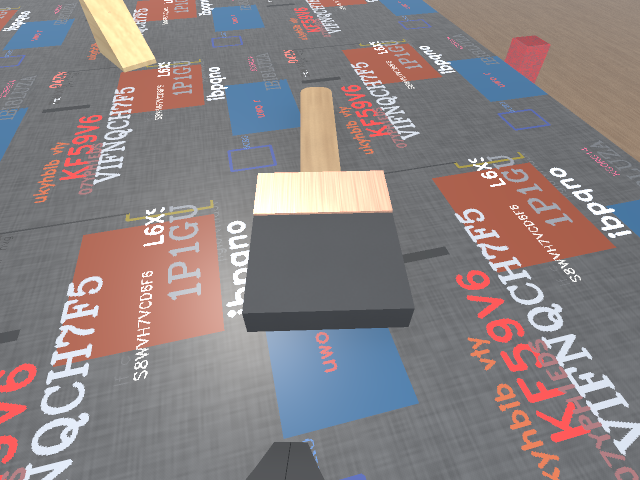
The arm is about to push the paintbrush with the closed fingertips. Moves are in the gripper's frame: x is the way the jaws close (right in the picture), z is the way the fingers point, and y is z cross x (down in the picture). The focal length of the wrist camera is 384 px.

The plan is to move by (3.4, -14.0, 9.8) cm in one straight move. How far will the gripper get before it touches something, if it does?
All the way

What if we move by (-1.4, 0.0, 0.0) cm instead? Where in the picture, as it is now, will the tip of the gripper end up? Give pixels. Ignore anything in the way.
(237, 450)

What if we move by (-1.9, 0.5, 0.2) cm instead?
(221, 462)
